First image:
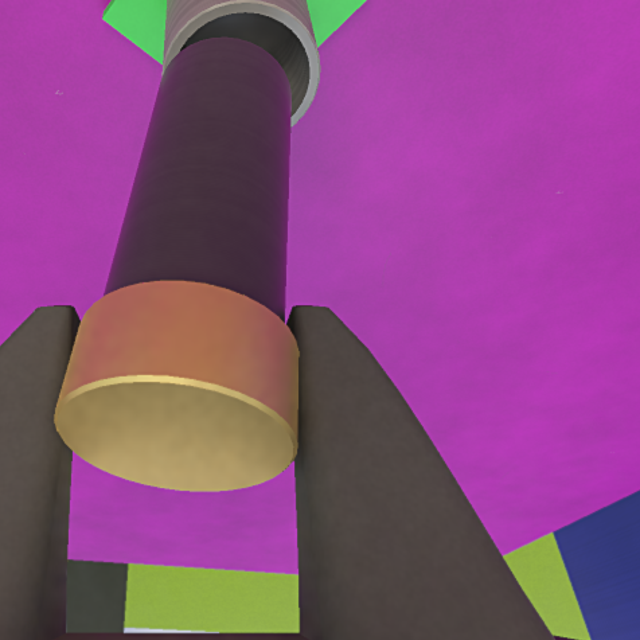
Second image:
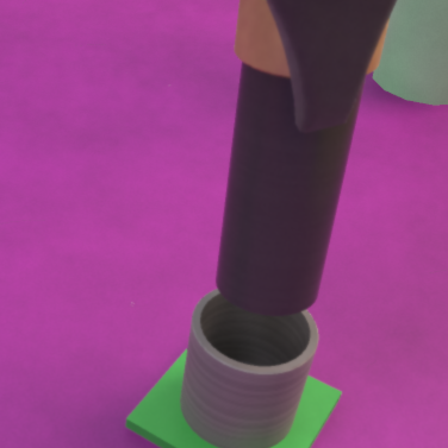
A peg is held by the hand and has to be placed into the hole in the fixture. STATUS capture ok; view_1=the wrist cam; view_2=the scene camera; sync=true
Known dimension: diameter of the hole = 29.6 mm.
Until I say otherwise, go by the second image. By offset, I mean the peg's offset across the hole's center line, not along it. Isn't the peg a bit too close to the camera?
No
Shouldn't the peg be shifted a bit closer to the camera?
Yes
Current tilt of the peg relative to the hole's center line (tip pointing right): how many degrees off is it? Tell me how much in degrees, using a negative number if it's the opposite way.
2.7
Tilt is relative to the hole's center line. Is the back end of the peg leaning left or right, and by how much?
Left, 2.7°
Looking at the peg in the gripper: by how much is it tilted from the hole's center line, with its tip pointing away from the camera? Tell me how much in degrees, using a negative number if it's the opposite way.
-5.8
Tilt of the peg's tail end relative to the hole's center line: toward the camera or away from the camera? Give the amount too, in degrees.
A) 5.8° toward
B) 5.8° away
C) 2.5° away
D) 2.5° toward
B
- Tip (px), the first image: (224, 102)
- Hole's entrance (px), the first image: (240, 81)
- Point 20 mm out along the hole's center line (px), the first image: (245, 138)
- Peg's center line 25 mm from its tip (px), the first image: (212, 183)
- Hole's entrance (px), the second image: (254, 325)
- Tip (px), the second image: (266, 284)
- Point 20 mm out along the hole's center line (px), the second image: (267, 269)
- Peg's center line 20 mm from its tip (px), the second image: (277, 219)
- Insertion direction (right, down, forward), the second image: [-0.04, 0.75, 0.66]
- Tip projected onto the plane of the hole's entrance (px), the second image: (259, 314)
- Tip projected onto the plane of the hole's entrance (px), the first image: (223, 72)
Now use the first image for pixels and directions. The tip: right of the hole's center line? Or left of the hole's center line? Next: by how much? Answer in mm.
Left, 3.6 mm
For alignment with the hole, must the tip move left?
No
